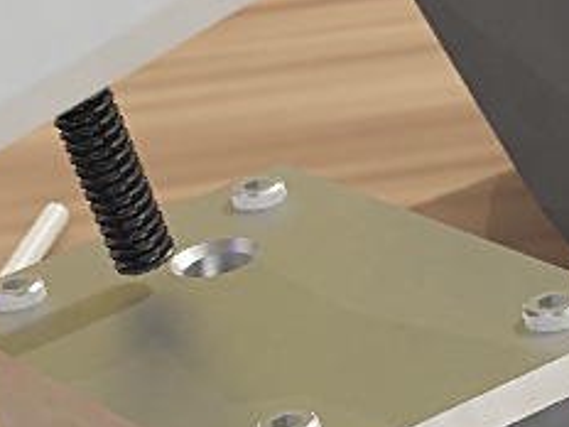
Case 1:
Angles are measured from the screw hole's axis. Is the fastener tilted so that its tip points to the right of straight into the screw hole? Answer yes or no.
yes
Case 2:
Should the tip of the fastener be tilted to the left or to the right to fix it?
The tip should be tilted to the left.
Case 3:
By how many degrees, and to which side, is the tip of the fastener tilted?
8° to the right
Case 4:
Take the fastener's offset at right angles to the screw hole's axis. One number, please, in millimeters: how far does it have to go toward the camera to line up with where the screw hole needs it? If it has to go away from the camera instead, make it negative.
-2.3 mm
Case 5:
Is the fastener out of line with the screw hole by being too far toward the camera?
Yes
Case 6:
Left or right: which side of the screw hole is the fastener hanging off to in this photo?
left
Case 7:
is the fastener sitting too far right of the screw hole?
no
